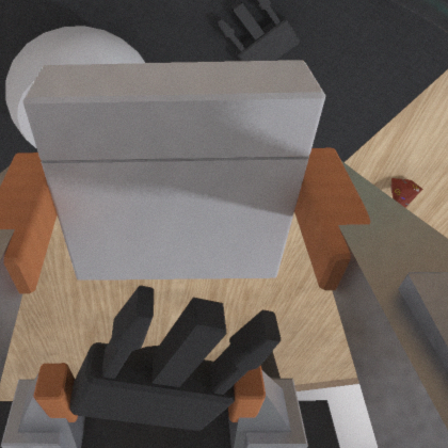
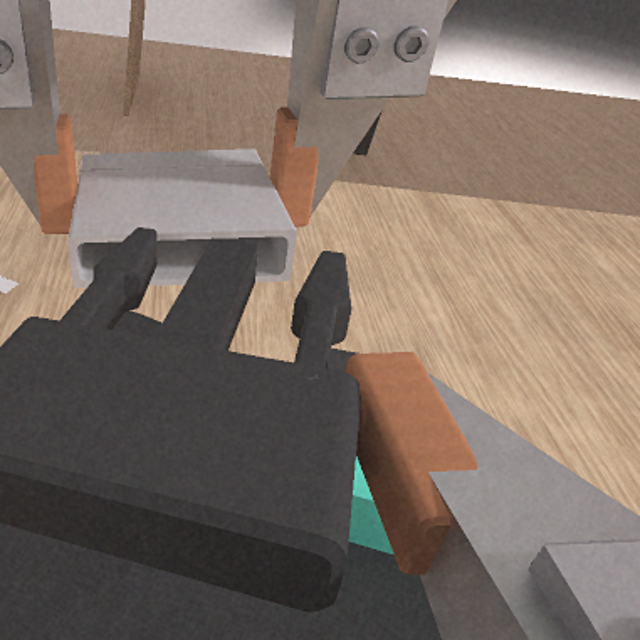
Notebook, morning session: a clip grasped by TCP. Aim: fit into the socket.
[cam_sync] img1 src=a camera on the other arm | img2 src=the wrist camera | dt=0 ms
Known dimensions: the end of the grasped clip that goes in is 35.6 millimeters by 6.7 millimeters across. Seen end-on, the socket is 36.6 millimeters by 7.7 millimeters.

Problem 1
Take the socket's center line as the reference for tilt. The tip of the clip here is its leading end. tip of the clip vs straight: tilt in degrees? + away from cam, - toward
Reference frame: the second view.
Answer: +6°

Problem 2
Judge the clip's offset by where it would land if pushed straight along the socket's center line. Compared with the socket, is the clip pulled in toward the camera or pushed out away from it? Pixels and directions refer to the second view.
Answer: Pulled in

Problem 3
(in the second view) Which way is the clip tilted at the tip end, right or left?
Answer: Right

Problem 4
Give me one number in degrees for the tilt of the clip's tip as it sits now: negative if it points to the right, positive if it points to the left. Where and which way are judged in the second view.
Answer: -20°

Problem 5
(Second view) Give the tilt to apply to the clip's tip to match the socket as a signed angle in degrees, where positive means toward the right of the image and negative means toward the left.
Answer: -20°

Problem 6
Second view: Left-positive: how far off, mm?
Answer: -8 mm
